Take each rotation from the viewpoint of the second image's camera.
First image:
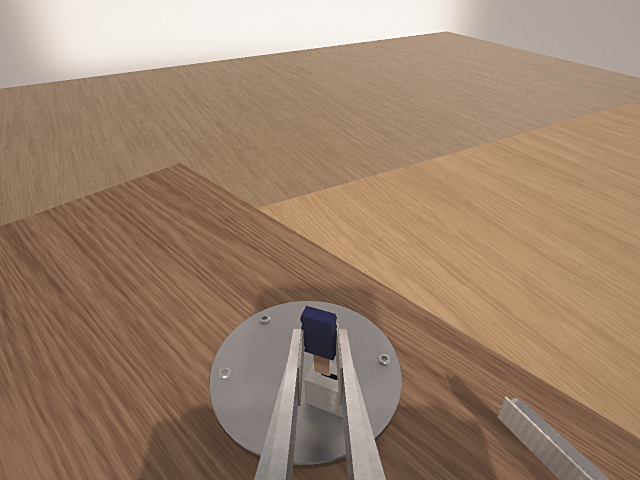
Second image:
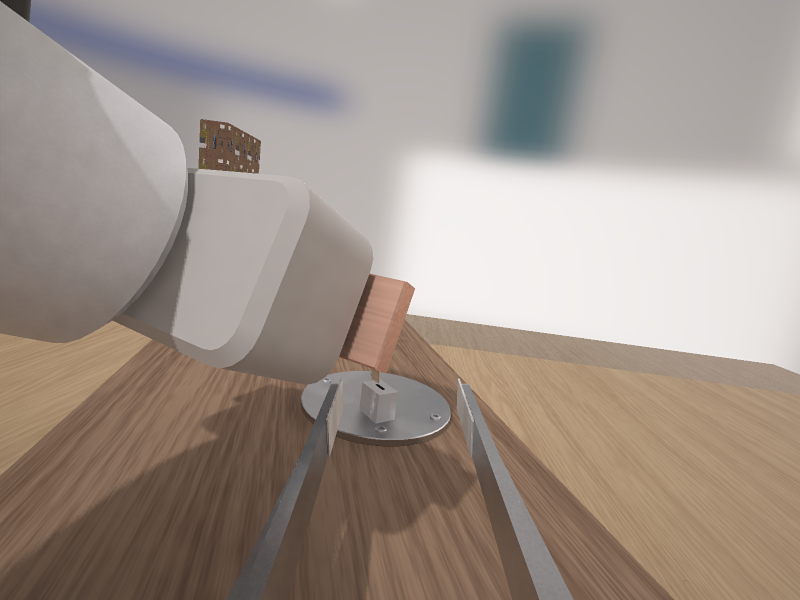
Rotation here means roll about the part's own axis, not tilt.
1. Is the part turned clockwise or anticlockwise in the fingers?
Clockwise
